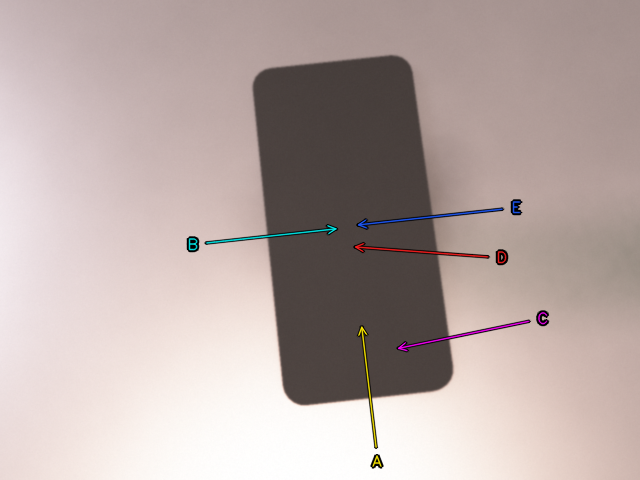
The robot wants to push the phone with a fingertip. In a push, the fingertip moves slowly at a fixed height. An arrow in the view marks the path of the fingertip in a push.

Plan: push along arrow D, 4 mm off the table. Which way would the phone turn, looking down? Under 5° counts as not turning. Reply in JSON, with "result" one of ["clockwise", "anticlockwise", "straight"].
{"result": "clockwise"}
